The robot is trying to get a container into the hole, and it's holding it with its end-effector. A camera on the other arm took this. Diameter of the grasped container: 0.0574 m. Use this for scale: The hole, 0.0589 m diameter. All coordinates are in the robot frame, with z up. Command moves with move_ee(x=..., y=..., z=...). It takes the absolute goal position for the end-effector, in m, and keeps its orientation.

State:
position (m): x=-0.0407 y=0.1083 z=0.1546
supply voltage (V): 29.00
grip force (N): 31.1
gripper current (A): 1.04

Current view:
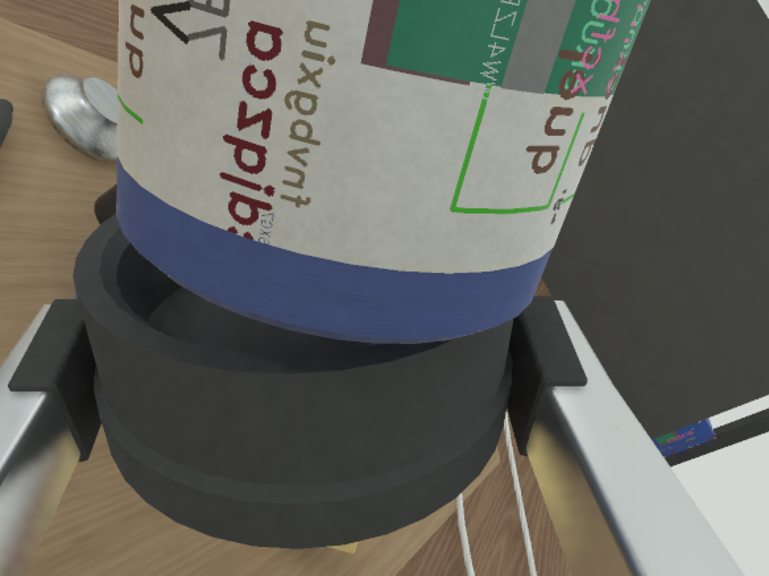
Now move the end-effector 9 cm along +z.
move_ee(x=-0.0407, y=0.1083, z=0.2446)
